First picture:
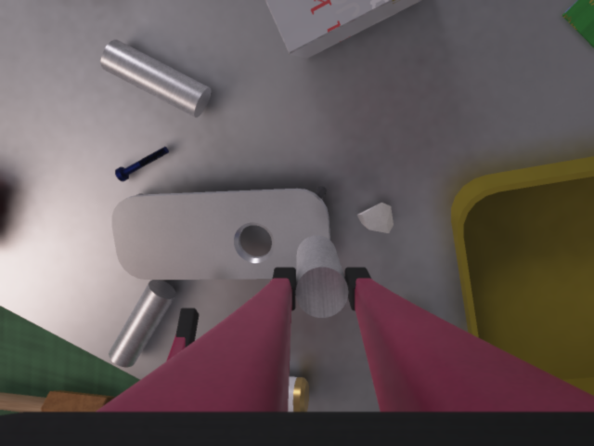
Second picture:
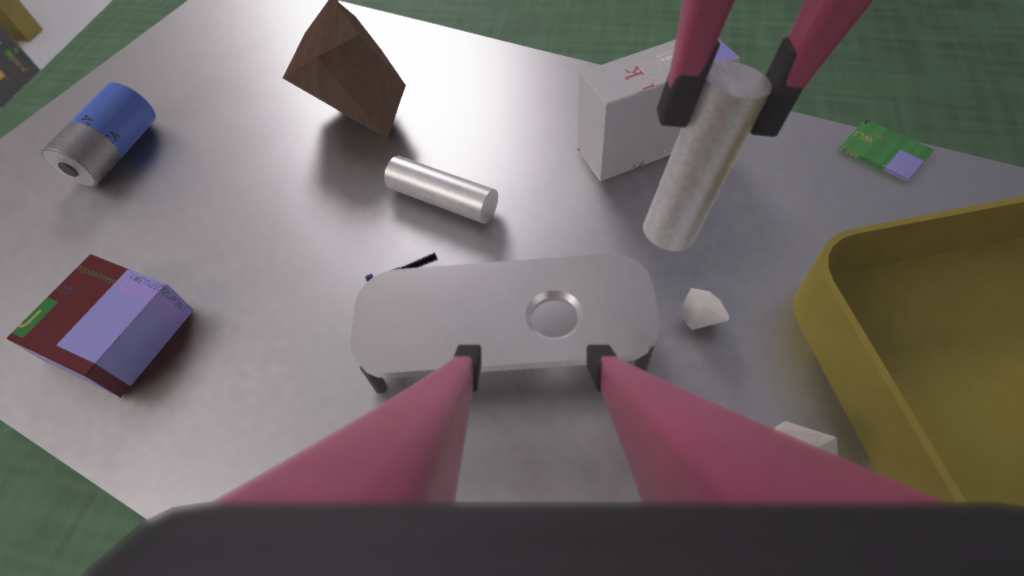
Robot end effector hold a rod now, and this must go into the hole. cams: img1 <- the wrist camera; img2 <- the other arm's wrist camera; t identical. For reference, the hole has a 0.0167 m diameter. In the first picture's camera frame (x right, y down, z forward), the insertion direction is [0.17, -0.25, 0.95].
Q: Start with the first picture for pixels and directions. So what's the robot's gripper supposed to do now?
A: Swing the rod's rear end 10° to the left and 6° toward the bottom of the picture, pivoting on its tip. Shift the rod 35.4 mm to the left and 7.8 mm toward the bottom of the picture. Then guide it straight in.
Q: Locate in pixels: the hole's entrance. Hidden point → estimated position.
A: [254, 242]
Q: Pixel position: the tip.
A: [316, 254]
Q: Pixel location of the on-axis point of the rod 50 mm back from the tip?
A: [321, 291]
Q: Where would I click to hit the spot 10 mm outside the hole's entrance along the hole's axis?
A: [248, 249]
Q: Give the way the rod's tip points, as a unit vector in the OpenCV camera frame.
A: [0.00, -0.15, 0.99]
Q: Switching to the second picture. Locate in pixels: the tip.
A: [668, 231]
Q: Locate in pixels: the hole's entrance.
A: [554, 314]
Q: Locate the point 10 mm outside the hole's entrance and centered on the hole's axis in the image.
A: [553, 299]
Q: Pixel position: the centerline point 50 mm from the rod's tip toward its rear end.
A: [735, 84]
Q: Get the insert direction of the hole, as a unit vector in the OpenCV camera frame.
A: [0.07, 0.55, 0.83]
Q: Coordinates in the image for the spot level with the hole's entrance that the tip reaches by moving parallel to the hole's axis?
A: [653, 294]
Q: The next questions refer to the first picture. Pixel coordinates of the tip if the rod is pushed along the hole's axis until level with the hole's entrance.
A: [327, 230]
